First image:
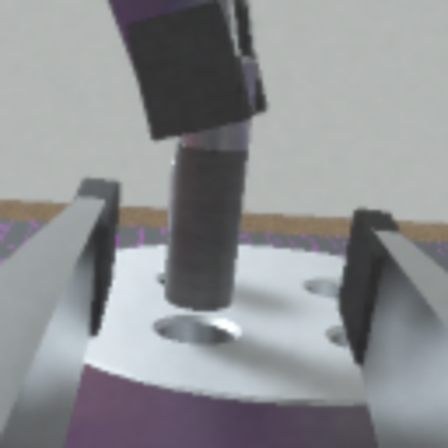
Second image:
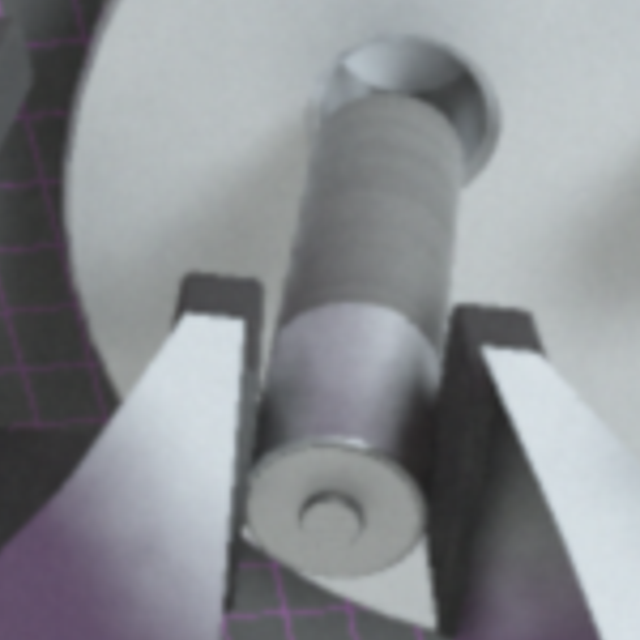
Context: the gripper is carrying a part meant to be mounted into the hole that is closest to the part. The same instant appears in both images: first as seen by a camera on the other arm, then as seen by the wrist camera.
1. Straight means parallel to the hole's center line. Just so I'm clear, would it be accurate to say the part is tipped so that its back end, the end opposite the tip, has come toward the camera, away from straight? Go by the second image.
No
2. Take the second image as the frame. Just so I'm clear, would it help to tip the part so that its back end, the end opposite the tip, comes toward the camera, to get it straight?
Yes
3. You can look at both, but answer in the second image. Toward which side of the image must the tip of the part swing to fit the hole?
Left
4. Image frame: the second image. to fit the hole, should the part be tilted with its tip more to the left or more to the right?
left
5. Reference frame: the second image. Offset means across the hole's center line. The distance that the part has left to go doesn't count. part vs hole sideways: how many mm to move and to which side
1.2 mm, right
